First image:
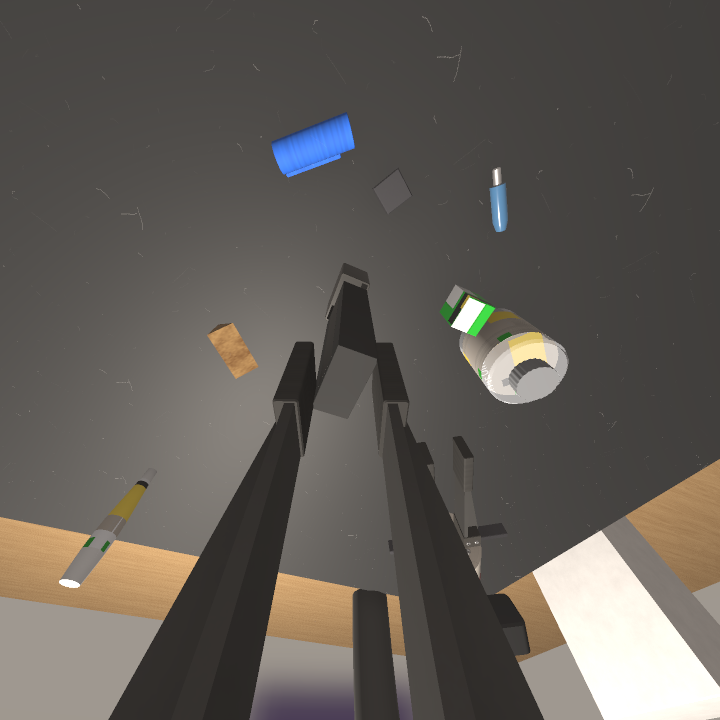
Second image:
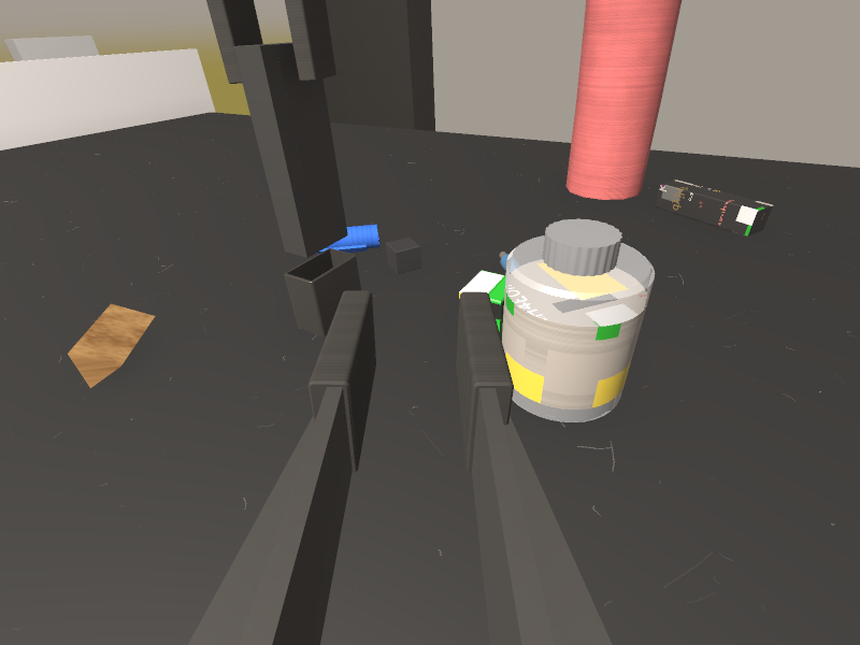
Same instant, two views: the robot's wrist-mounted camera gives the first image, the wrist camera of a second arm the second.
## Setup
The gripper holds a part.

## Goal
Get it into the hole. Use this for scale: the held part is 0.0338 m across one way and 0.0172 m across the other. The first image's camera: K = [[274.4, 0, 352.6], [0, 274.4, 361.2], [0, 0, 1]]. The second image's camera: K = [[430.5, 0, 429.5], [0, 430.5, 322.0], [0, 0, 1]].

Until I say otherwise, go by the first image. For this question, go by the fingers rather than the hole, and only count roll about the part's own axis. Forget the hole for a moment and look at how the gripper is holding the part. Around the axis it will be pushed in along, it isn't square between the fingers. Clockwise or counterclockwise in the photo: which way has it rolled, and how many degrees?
clockwise, 21.6 degrees
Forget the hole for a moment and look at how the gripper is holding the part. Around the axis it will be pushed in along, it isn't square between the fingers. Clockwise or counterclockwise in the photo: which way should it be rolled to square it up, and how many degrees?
counterclockwise, 21.6 degrees
